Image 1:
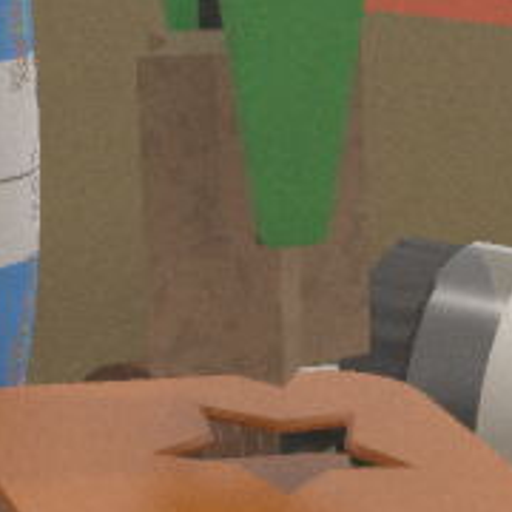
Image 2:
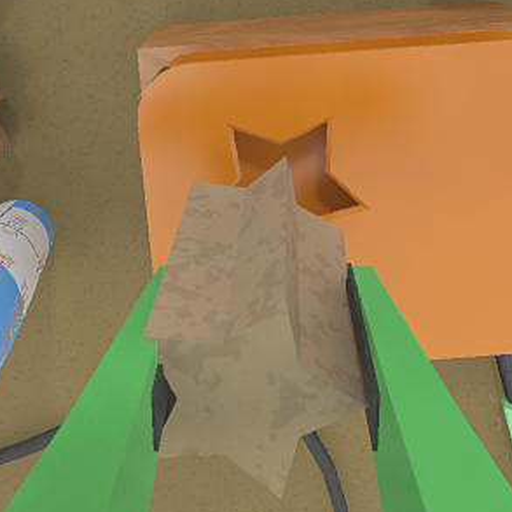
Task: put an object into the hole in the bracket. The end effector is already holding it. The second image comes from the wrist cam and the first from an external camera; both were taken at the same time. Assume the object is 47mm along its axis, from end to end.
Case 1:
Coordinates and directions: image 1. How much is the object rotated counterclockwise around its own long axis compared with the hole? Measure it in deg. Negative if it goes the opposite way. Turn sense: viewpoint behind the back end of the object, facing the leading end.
+13
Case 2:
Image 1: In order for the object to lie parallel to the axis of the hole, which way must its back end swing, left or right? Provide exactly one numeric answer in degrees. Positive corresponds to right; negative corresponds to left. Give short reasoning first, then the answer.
Leading end at (251, 354)
20 mm back along its center line: (246, 223)
If it were straight, that would be at (258, 224)
The difference has a component of 12.7 px left
At about 6.86 px/mm, that's 12.7 / 6.86 = 1.9 mm
Its back end leans asin(1.9 / 20) = 5° that way, so its leading end points right
=> +5
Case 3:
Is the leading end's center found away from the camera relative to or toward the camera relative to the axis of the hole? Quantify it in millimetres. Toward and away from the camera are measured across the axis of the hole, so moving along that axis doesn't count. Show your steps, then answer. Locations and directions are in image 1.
Image 1: leading end at (251, 354), hole at (281, 445)
Image 2: leading end at (259, 228), hole at (284, 189)
Let g be the gap along the axis, d the offset away from image 1's camera, and s the offset to the right in image 1
s ≈ -5.2 mm
In image 1 it looks 13.0 mm out along the axis: 0.94 g + 0.34 d = 13.0
In image 2 it looks -6.0 mm across the axis (right is positive): -0.92 d + 0.39 s = -6.0
Solving: g = 12.3 mm, d = 4.3 mm
=> away, 4.3 mm
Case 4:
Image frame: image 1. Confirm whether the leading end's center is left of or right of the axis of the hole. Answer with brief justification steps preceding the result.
Leading end at (251, 354), hole at (281, 445)
Gap along the axis ≈ 12.2 mm
Pushed straight in, it lands at (246, 433)
Its miss has a component of 35.1 px left
Scale that way ≈ 6.79 px/mm
Offset = 35.1 / 6.79 = 5.2 mm
=> left
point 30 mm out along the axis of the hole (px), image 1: (293, 249)
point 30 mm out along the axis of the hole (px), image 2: (290, 252)
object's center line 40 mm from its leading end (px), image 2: (248, 365)
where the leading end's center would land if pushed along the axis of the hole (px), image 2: (259, 204)
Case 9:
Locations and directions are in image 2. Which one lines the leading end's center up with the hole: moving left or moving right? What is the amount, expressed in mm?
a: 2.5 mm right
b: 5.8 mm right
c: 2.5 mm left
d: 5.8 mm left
b
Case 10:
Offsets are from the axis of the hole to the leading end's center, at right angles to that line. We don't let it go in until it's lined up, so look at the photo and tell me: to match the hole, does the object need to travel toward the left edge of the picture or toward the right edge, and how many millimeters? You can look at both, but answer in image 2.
Toward the right edge, 5.8 mm
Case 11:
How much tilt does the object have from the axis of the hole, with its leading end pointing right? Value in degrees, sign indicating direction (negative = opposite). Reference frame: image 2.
+3
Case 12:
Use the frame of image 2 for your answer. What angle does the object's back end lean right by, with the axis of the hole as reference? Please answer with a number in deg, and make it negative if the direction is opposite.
-3
